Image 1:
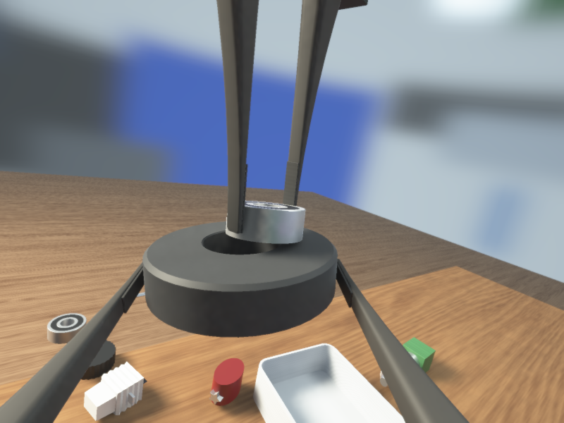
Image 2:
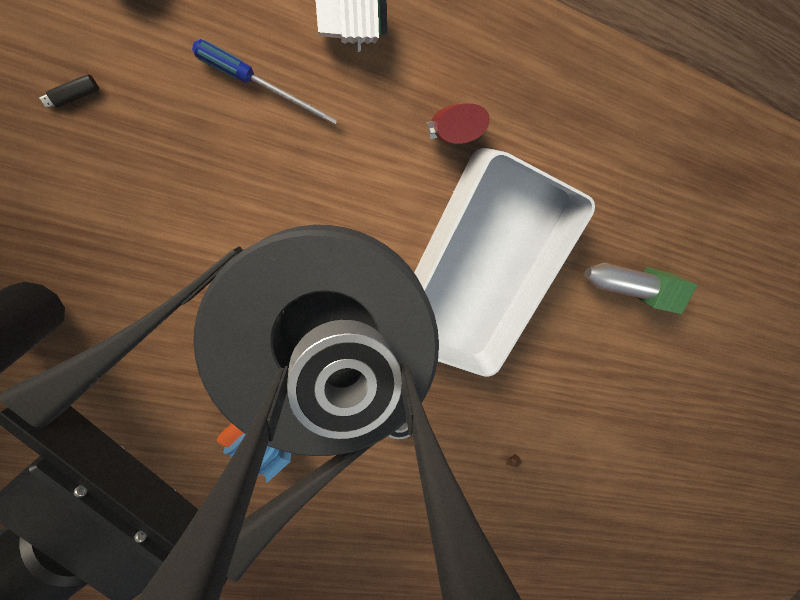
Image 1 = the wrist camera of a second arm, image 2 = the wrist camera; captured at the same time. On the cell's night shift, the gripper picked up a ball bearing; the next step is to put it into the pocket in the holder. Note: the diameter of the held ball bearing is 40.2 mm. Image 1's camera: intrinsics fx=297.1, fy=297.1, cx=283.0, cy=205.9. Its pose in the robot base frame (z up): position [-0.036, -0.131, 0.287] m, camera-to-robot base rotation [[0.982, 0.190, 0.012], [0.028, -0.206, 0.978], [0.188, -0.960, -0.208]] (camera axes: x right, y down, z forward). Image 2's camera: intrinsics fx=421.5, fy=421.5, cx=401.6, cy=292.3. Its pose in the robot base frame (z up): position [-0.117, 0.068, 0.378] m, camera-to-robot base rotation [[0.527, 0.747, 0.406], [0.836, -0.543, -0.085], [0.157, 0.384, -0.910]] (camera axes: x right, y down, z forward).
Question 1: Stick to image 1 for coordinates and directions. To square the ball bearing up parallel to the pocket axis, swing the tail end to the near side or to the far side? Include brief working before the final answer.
Leading end at x=264, y=234
10 mm back along its center line: x=266, y=216
If it were straight, that would be at x=264, y=216
The difference has a component of 0.5 px to the far side
At about 0.47 px/mm, that's 0.5 / 0.47 = 1.1 mm
Its tail end leans asin(1.1 / 10) = 6° that way, so its leading end points to the near side
So: near side
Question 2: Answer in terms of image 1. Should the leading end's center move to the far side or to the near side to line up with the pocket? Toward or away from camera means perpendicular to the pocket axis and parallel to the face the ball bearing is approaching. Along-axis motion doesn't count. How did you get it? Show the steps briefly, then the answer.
Image 1: leading end at x=264, y=234, pocket at x=242, y=240
Image 2: leading end at x=342, y=369, pocket at x=326, y=343
Let g be the gap along the axis, d the offset away from image 1's camera, and s the offset to the right in image 1
s ≈ 11.2 mm
In image 1 it looks 2.5 mm out along the axis: 0.95 g + 0.32 d - 0.01 s = 2.5
In image 2 it looks 8.0 mm out along the axis: 0.38 g - 0.78 d + 0.5 s = 8.0
Solving: g = 3.3 mm, d = -1.5 mm
So: far side
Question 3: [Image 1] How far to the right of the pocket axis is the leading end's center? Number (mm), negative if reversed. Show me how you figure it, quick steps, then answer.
Leading end at x=264, y=234, pocket at x=242, y=240
Gap along the axis ≈ 3.3 mm
Pushed straight in, it lands at x=264, y=240
Its miss has a component of 21.3 px right
Scale that way ≈ 1.9 px/mm
Offset = 21.3 / 1.9 = 11.2 mm
So: 11.2
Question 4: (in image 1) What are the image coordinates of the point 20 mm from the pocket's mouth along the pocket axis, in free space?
x=242, y=202
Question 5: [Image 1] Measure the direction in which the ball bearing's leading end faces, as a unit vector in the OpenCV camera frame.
[-0.10, 0.99, 0.08]
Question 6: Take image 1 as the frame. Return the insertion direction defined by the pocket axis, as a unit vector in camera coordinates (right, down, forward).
[-0.02, 0.98, 0.21]
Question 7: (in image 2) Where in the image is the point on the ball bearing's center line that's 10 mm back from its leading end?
x=344, y=381
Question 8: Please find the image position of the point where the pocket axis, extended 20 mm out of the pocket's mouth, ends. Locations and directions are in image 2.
x=320, y=365
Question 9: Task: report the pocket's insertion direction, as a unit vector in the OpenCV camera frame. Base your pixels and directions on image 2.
[-0.07, -0.26, 0.96]
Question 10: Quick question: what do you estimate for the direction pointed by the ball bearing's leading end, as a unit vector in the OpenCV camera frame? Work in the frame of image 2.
[-0.21, -0.24, 0.95]
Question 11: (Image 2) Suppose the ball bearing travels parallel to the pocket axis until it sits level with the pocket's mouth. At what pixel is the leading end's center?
x=343, y=365
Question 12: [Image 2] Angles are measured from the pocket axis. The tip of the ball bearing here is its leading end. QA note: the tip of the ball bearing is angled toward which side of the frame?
Left
